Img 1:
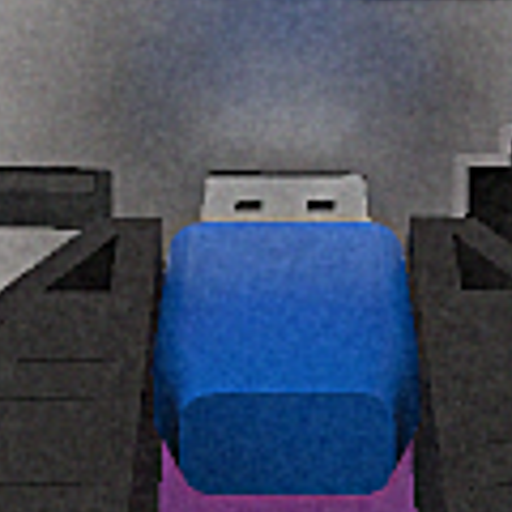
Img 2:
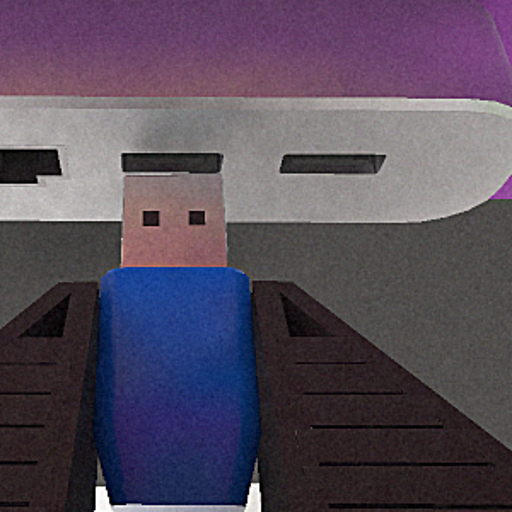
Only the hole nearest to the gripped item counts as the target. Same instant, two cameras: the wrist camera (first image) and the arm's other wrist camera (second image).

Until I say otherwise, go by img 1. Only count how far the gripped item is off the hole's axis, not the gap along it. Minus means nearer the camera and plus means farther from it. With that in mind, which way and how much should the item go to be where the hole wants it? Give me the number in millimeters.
+1.0 mm
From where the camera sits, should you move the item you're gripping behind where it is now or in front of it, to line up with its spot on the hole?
Behind
